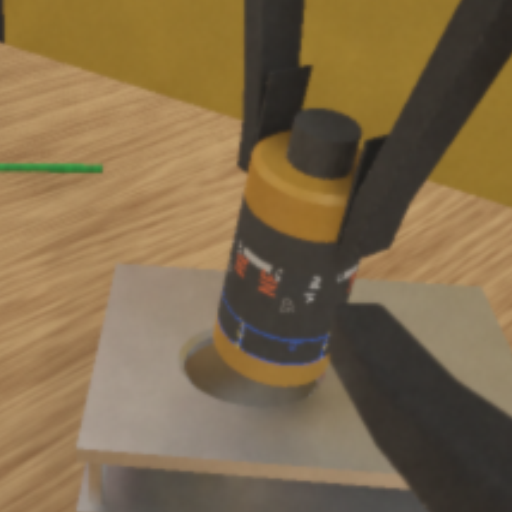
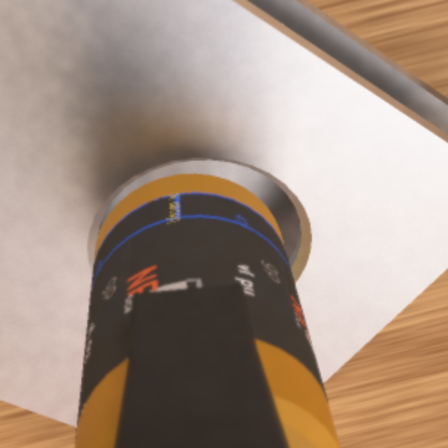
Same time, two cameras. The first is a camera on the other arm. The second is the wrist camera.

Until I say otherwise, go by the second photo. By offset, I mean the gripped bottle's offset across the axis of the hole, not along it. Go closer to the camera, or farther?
Farther.
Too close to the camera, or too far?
Too close.
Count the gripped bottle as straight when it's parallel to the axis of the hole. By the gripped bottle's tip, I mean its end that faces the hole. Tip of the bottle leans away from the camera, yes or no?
Yes
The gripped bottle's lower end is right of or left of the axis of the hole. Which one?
left
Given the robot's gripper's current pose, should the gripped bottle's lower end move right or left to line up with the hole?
right
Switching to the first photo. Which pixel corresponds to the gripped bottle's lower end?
x=270, y=348
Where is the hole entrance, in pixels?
x=250, y=363
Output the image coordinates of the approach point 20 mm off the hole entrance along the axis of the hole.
x=255, y=309
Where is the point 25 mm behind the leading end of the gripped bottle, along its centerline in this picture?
x=286, y=286
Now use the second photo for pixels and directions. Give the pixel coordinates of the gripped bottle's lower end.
x=190, y=253
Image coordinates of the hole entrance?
x=201, y=248
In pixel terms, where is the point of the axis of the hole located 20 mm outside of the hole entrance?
x=207, y=315
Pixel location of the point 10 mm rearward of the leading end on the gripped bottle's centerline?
x=192, y=279
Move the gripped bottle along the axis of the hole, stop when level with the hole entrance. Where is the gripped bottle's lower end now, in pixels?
x=188, y=229
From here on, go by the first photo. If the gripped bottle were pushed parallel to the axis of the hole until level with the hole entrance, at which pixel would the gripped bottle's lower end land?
x=268, y=369
